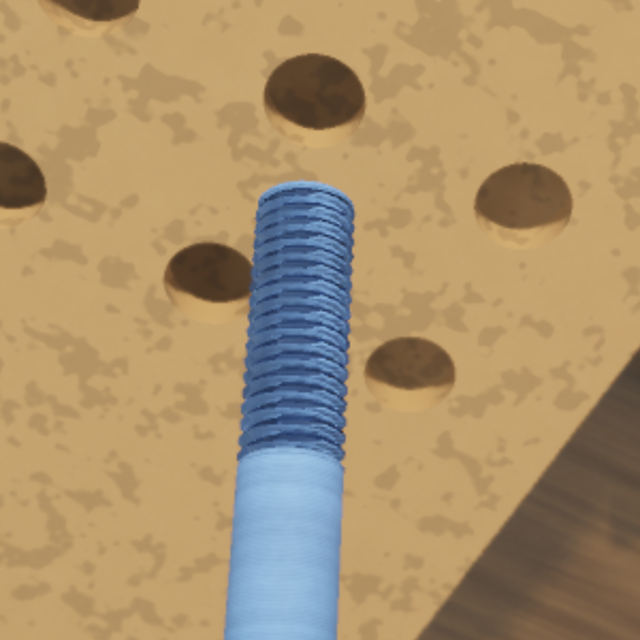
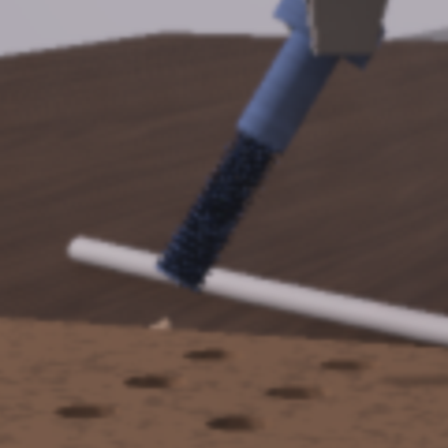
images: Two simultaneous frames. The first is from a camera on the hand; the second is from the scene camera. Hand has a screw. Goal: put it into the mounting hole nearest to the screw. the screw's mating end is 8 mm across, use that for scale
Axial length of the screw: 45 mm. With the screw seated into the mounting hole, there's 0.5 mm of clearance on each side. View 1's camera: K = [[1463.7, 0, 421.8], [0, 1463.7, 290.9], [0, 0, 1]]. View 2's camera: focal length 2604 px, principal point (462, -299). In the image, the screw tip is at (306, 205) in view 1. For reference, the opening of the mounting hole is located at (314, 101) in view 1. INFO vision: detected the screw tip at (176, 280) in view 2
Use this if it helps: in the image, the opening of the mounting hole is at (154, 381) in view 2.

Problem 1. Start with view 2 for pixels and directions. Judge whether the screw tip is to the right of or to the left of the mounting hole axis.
right
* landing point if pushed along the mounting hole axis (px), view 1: (316, 130)
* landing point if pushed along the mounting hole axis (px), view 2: (174, 381)
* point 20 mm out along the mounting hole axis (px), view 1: (297, 210)
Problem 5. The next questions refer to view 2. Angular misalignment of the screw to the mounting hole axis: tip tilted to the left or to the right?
left
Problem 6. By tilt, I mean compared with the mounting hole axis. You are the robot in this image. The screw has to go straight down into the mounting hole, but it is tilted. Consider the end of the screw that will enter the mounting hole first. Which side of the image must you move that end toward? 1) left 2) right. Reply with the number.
2
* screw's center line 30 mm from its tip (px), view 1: (284, 569)
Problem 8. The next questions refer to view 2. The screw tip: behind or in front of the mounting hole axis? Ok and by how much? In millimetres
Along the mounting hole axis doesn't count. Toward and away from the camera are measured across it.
0 mm
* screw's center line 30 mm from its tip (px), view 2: (288, 92)
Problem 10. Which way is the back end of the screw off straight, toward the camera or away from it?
Away from the camera, by 3°.
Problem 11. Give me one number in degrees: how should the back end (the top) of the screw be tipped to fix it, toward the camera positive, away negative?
+3°
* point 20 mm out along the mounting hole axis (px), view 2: (157, 236)
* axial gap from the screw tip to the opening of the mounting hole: 14 mm
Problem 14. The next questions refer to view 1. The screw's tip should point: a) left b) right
b
